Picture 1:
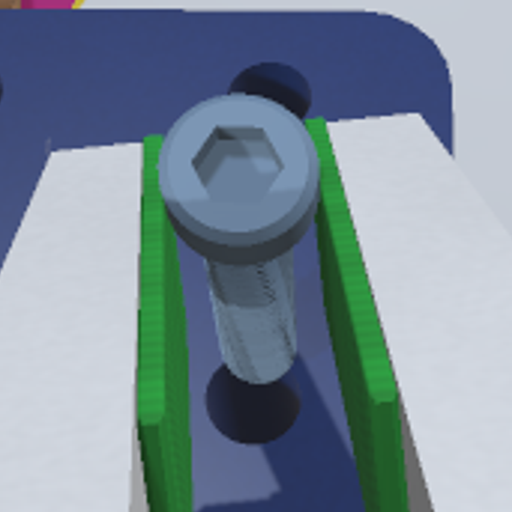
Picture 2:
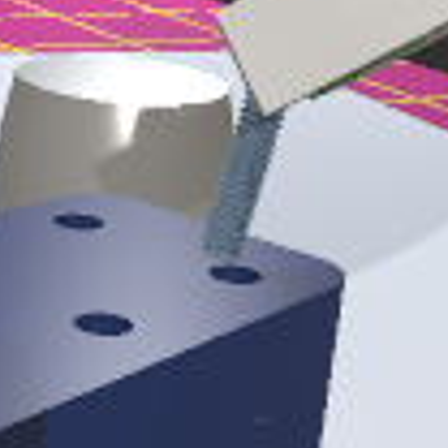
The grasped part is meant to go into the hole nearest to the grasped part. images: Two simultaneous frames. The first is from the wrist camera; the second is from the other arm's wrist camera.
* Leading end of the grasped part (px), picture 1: (259, 347)
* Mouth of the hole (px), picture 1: (252, 398)
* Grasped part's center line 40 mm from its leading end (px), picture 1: (237, 167)
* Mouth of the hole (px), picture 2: (235, 274)
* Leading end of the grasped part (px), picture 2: (220, 250)
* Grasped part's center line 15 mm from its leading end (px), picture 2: (251, 149)
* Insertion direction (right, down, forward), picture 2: [-0.10, 0.91, 0.40]
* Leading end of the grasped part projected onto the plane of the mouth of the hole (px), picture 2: (218, 267)
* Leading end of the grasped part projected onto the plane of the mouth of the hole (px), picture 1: (261, 360)
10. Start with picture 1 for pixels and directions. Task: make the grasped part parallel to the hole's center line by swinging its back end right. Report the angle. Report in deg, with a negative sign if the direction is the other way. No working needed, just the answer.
-1
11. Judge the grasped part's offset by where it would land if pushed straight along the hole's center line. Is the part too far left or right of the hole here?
right
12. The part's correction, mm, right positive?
-1.2 mm
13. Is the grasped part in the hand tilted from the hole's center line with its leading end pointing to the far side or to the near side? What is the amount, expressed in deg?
Far side, 11°
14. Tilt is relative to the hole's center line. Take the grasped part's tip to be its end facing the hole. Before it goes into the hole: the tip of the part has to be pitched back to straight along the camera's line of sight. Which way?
Toward the lens
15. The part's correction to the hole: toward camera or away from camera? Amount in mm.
Toward camera, 3.0 mm.
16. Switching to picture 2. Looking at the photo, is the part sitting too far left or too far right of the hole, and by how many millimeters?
Too far left, 2.4 mm
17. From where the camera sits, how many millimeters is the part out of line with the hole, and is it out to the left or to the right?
2.4 mm, to the left
